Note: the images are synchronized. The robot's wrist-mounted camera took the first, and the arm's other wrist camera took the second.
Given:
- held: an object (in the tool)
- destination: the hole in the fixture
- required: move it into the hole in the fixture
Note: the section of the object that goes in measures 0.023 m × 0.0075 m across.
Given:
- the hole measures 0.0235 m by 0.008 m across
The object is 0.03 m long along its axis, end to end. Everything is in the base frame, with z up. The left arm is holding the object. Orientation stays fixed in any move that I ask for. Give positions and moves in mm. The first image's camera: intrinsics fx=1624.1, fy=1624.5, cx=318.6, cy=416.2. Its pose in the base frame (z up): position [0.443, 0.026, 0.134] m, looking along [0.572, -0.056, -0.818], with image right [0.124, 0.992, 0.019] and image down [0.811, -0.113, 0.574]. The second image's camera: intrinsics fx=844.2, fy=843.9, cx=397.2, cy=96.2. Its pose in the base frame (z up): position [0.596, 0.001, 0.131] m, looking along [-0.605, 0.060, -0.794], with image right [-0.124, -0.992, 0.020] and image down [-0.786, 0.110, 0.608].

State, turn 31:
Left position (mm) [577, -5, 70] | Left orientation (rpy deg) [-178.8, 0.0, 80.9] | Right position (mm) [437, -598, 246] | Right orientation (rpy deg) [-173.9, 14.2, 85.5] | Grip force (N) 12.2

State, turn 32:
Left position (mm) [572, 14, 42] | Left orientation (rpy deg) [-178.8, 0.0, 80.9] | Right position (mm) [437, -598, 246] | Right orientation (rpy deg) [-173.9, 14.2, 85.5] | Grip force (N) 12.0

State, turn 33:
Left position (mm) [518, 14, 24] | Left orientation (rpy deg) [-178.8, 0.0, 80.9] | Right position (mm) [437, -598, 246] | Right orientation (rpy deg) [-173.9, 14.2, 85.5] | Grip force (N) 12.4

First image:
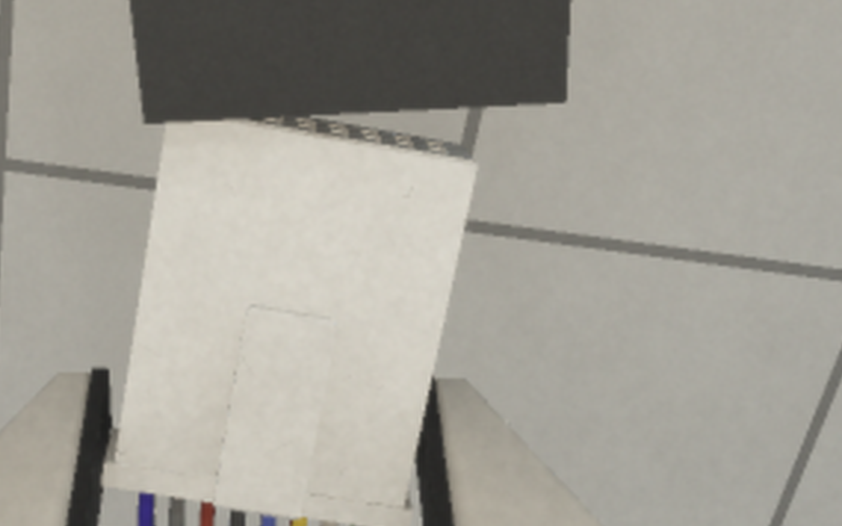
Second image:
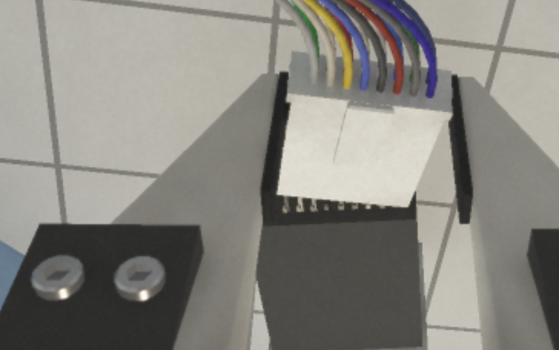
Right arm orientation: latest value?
[-173.9, 14.2, 85.5]
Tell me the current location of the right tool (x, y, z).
[437, -598, 246]
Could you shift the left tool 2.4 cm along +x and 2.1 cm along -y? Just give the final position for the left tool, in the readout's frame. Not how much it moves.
[542, -7, 24]
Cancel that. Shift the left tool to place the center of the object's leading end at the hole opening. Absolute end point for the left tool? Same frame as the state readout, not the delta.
[515, 17, 23]
